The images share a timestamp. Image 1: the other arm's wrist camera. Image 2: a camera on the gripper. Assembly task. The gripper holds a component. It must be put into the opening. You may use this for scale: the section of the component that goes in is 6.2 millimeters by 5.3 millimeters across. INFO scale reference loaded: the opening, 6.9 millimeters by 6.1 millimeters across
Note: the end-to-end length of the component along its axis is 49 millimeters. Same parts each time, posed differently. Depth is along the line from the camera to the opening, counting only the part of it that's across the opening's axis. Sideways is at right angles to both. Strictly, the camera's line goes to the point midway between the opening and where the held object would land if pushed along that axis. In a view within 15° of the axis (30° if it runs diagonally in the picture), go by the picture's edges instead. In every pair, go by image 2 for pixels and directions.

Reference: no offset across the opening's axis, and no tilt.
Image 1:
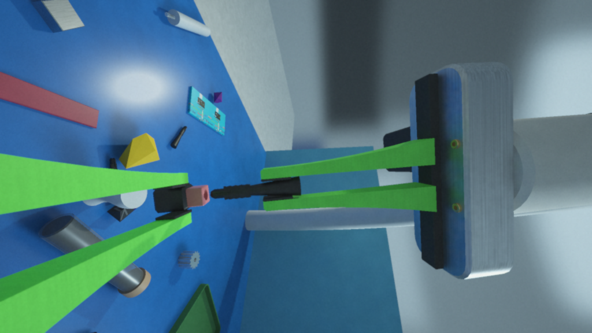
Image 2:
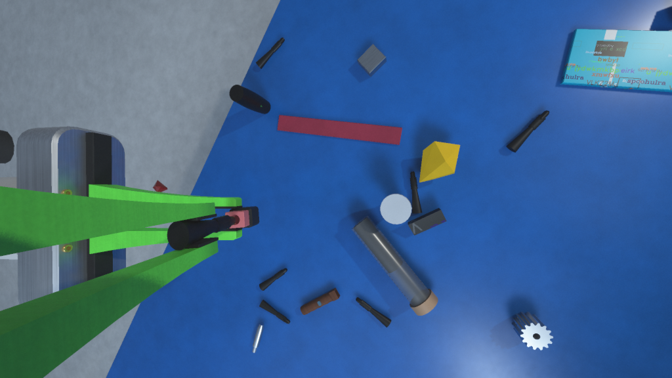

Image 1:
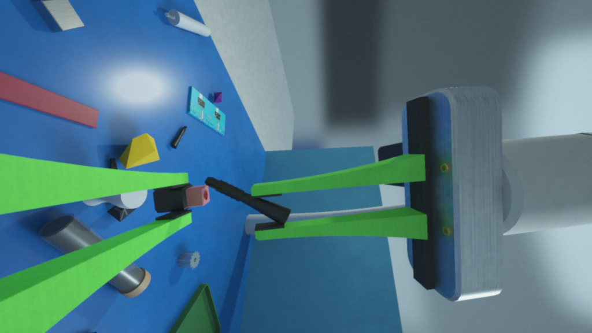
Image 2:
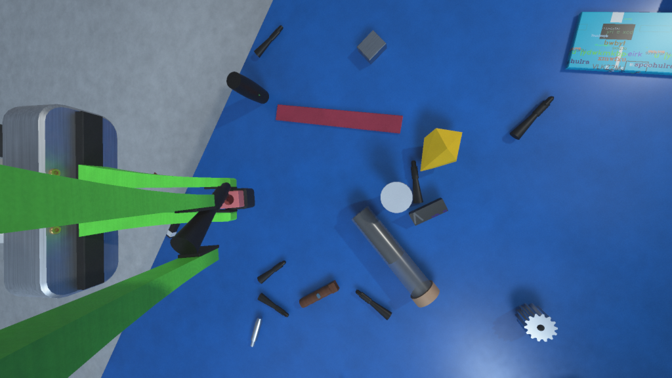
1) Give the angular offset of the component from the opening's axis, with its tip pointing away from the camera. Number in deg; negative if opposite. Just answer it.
1.6
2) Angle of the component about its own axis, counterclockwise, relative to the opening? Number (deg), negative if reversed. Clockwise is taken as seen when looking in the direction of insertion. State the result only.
23.4
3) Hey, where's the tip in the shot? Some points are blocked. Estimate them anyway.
(227, 185)
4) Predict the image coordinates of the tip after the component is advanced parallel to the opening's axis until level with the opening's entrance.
(228, 185)
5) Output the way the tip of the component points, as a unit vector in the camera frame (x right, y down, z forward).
[-0.02, -0.52, 0.86]
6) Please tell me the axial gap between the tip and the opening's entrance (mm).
1.1 mm

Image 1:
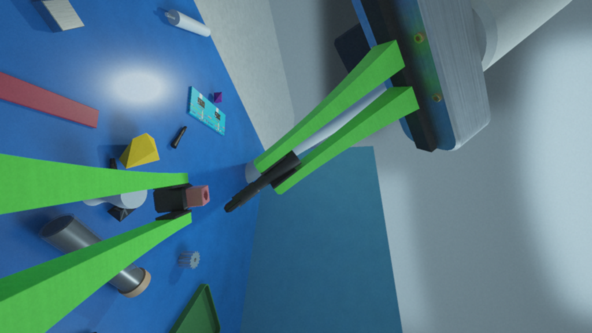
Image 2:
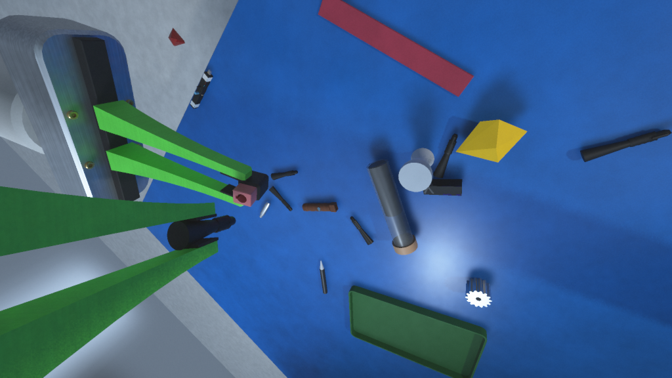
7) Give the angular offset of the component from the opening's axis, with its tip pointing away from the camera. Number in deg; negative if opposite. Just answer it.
29.8
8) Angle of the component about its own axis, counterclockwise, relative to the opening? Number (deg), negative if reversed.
18.4
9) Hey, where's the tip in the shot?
(232, 220)
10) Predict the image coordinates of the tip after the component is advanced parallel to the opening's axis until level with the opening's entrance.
(240, 210)
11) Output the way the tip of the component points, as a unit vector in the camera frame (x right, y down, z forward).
[0.01, 0.01, 1.00]
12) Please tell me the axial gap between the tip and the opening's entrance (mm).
9.8 mm

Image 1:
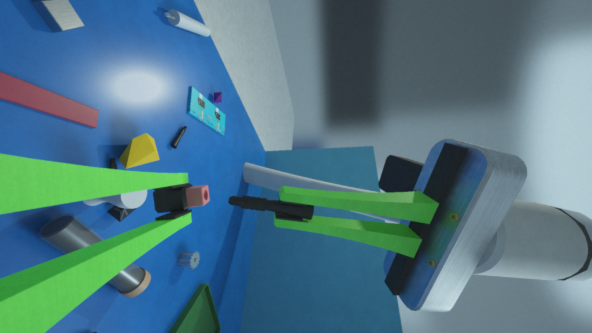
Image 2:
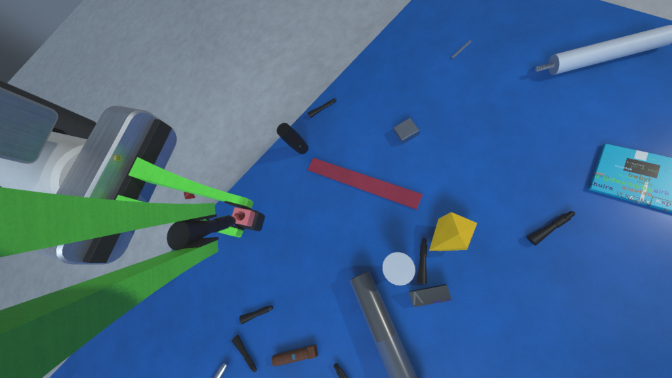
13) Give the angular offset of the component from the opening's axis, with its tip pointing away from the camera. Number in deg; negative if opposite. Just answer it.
8.3
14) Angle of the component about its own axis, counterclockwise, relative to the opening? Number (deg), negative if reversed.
-6.3
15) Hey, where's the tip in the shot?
(232, 220)
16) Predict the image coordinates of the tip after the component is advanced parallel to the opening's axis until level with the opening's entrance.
(241, 223)
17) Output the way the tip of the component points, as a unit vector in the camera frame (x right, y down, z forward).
[0.01, 0.01, 1.00]
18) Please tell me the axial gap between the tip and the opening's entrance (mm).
11.4 mm

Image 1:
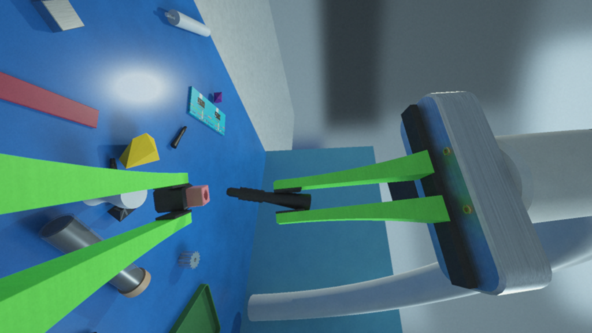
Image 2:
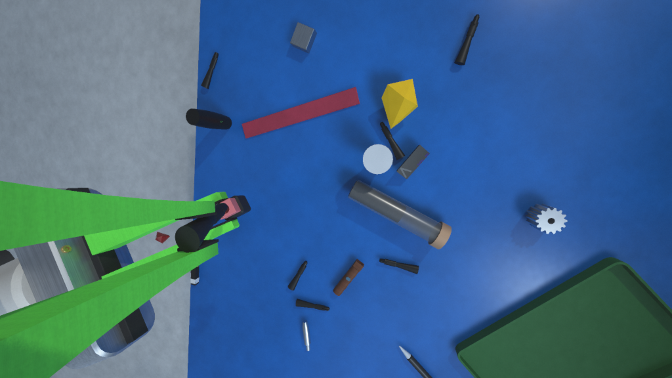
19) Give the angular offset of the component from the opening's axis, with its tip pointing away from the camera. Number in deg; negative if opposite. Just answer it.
7.5
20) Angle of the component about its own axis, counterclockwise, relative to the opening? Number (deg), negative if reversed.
-13.9
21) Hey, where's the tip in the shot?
(223, 206)
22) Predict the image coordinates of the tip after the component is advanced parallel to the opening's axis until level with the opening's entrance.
(231, 205)
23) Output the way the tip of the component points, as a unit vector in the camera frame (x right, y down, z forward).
[-0.15, -0.20, 0.97]
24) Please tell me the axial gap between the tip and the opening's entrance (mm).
10.1 mm
